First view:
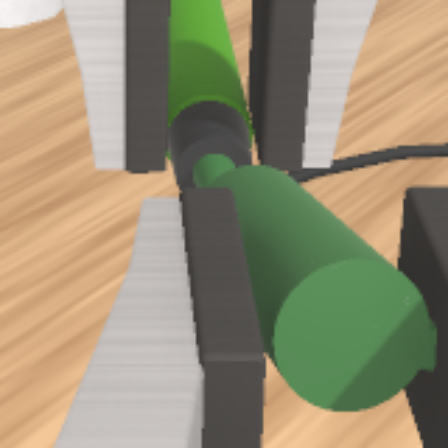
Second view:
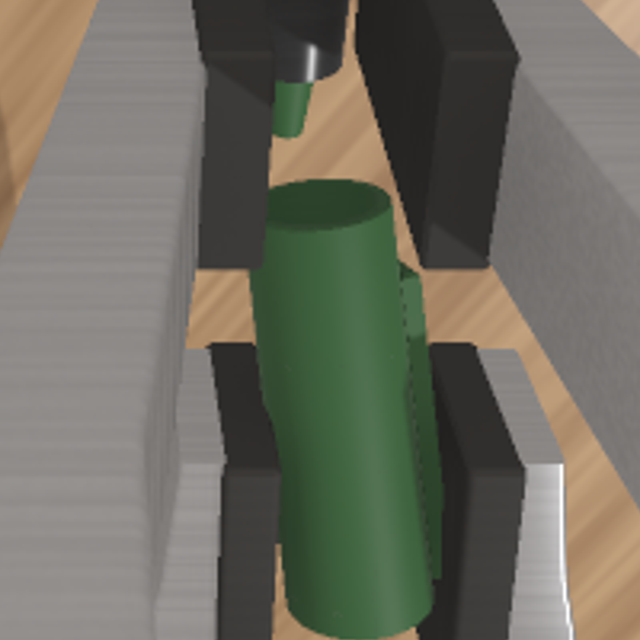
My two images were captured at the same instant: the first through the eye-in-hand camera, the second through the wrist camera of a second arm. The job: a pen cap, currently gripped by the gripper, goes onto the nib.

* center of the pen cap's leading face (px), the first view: (251, 224)
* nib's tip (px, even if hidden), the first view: (218, 198)
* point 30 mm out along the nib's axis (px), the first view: (236, 298)
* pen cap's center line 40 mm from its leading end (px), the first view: (328, 309)
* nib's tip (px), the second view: (285, 130)
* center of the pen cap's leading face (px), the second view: (315, 202)
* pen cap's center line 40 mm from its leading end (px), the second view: (350, 522)
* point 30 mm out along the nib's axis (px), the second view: (274, 350)
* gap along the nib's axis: 9 mm
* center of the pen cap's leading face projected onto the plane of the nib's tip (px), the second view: (319, 131)
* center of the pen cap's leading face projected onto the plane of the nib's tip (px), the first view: (245, 196)
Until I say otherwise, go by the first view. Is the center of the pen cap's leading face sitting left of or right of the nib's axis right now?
right
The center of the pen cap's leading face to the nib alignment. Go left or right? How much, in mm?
left, 4 mm
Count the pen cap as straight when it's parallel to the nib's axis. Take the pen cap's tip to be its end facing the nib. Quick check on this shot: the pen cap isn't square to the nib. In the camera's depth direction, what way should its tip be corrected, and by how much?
Toward the camera, 10°
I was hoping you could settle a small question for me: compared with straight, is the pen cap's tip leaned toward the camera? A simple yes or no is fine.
No
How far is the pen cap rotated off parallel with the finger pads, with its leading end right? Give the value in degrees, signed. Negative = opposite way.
-7
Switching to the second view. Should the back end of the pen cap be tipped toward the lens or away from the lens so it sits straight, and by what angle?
Away from the lens, 11°
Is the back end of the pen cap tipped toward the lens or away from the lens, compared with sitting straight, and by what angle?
Toward the lens, 11°
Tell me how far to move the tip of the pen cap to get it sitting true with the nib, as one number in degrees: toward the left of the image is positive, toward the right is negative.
-9°
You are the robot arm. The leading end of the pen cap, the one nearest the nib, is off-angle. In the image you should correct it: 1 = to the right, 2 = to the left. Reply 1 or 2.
1
